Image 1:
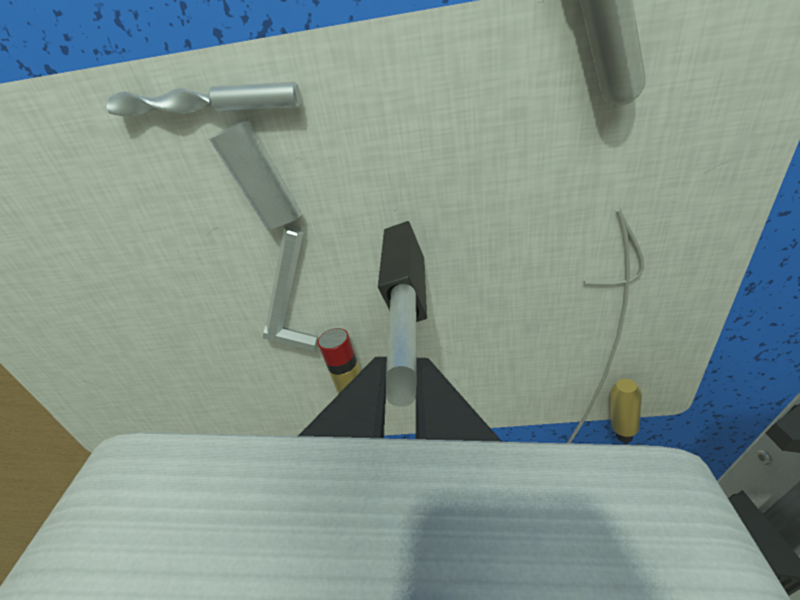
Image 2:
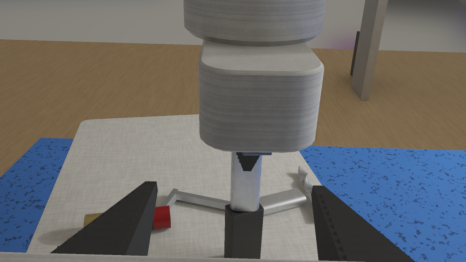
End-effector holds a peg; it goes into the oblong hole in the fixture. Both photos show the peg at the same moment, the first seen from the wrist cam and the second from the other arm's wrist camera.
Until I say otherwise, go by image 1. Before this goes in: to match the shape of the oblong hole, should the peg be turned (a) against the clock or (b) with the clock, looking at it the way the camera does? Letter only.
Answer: a
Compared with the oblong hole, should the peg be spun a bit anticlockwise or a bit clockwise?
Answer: anticlockwise
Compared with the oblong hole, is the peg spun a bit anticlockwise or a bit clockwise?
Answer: clockwise
